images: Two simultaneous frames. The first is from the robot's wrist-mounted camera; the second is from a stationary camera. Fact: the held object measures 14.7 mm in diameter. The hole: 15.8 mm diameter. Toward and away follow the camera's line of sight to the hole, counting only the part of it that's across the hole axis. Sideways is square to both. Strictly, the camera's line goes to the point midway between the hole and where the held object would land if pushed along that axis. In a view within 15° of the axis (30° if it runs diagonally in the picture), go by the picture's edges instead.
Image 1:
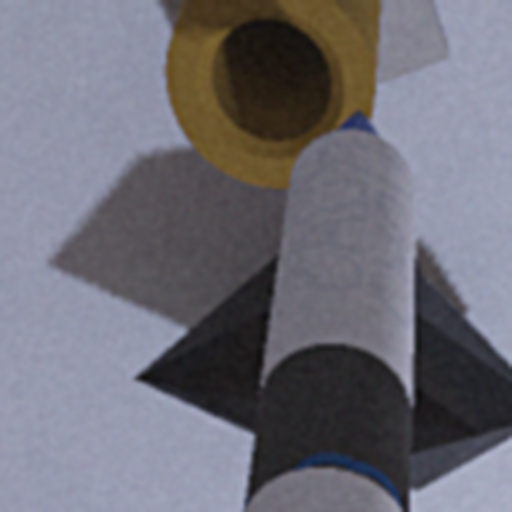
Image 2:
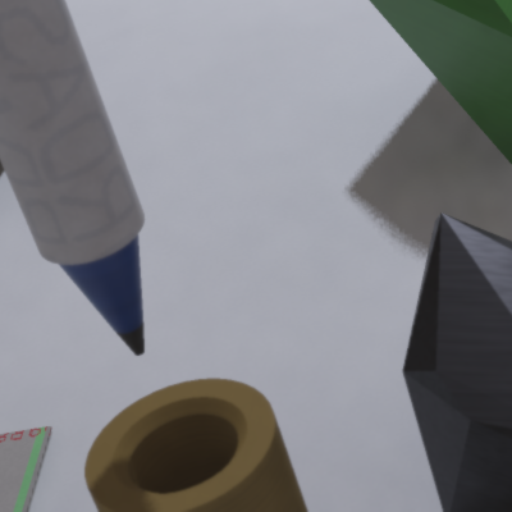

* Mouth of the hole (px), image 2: (180, 443)
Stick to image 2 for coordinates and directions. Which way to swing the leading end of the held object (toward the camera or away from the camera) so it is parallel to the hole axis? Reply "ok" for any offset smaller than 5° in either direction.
ok
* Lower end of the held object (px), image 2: (139, 352)
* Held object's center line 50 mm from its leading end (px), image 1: (343, 314)
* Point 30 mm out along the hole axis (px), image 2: (114, 276)
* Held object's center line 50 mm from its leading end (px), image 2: (20, 51)
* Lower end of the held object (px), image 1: (359, 115)
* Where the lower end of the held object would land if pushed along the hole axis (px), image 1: (361, 87)
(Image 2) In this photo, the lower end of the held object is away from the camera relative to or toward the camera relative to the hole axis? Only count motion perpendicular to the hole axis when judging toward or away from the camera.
Away
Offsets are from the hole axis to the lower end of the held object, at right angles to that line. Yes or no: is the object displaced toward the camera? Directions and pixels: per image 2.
No
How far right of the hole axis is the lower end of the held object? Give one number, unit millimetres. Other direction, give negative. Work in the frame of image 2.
-0.5
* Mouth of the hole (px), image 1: (270, 86)
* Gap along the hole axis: 8.9 mm
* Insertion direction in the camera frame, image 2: [0.17, 0.82, 0.54]
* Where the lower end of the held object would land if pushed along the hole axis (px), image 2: (158, 398)
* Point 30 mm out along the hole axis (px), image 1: (252, 190)
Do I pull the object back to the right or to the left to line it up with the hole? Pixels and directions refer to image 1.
left
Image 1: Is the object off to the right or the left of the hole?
It's off to the right.
